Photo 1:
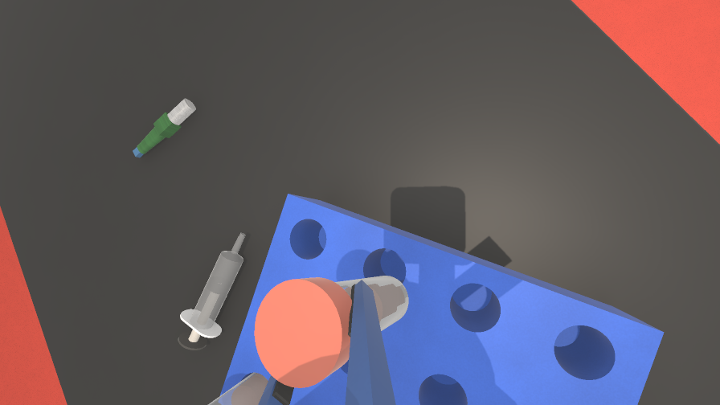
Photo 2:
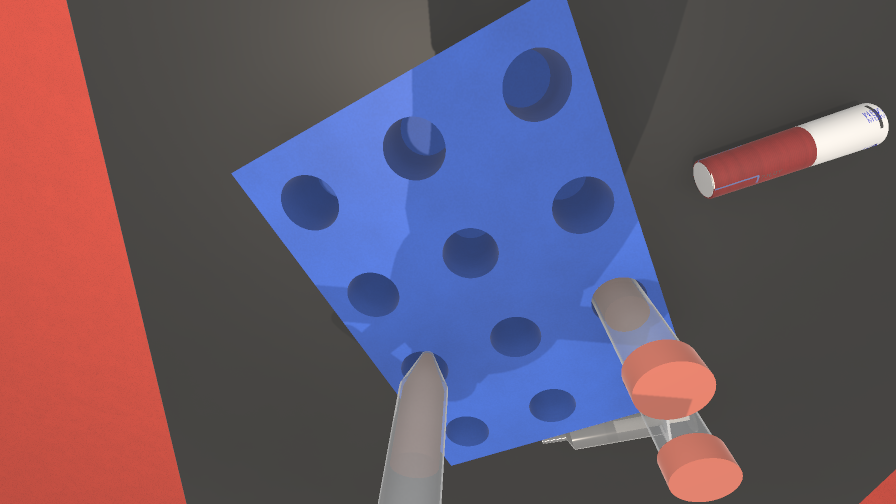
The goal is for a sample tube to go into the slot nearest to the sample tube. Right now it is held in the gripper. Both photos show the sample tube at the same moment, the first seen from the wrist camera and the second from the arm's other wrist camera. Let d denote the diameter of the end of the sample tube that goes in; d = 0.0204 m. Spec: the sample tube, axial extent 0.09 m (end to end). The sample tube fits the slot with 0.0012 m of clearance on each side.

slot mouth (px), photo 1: [384, 270]
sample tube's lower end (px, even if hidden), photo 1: [397, 295]
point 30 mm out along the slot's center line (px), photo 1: [369, 279]
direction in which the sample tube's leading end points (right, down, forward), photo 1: [0.38, 0.17, 0.91]
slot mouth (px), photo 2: [424, 369]
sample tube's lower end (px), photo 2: [427, 354]
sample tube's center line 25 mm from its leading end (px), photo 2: [421, 403]
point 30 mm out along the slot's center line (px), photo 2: [417, 422]
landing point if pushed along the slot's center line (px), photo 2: [428, 348]
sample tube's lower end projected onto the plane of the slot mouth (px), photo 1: [398, 293]

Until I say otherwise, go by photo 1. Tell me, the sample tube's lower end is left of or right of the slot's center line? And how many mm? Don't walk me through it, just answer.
8 mm right

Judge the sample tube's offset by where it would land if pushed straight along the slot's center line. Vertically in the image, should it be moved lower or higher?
Higher

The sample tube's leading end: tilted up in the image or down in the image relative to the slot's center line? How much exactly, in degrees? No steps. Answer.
5.5° down

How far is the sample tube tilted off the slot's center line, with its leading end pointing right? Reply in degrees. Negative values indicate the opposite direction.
5.2
